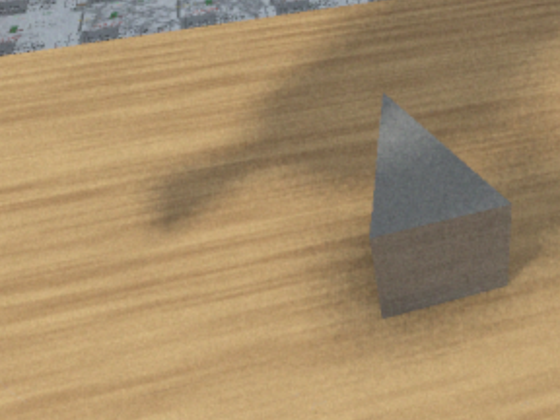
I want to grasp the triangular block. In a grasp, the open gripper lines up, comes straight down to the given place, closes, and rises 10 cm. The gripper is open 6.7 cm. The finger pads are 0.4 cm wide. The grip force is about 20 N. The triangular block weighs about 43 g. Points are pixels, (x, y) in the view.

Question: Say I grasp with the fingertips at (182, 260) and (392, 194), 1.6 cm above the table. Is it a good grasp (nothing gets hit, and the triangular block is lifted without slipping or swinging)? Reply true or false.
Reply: false
